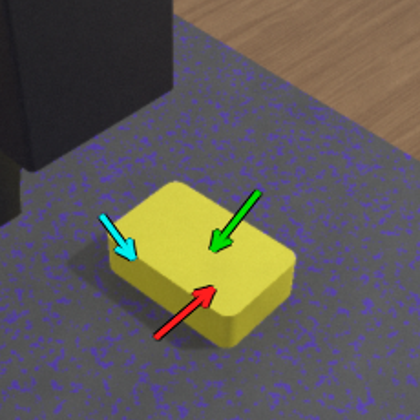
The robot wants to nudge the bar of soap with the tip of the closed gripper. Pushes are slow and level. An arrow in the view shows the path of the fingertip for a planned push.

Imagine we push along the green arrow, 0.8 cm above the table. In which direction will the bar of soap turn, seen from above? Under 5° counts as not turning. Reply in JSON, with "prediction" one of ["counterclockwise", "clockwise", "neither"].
{"prediction": "neither"}
